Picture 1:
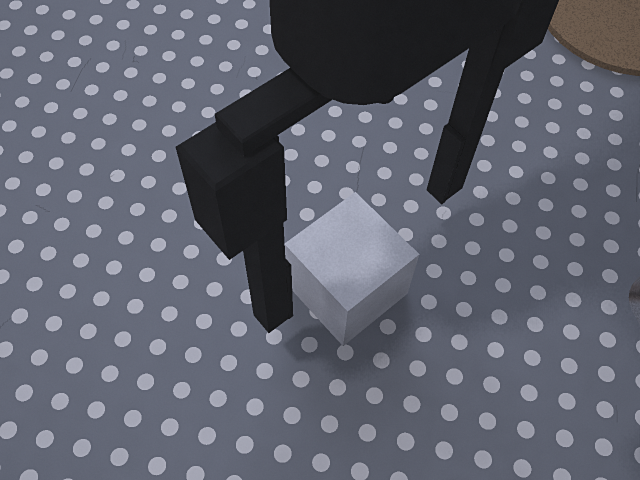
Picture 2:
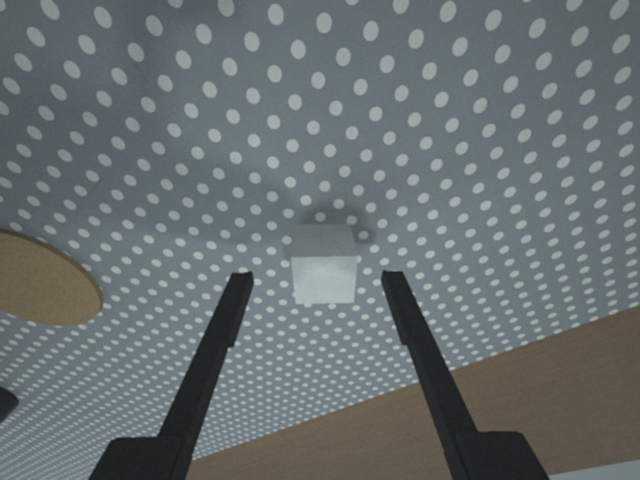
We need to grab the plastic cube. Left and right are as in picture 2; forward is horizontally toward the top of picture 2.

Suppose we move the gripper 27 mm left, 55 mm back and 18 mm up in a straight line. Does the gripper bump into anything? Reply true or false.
false
